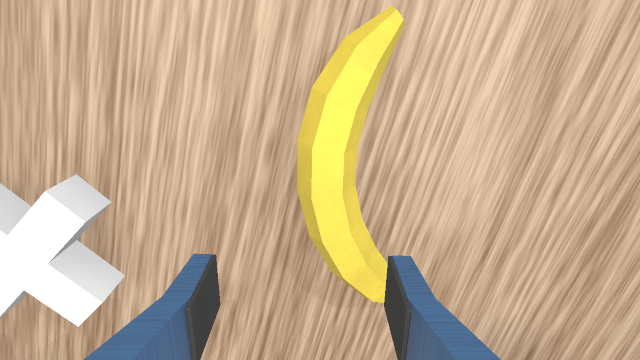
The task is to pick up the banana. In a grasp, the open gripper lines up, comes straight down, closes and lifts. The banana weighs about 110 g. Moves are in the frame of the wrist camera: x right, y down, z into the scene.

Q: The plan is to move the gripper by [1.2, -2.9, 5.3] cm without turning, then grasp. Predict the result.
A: The fingers miss it, and close on air.

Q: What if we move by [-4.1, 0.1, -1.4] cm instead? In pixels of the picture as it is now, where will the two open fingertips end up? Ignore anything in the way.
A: [95, 294] and [280, 295]
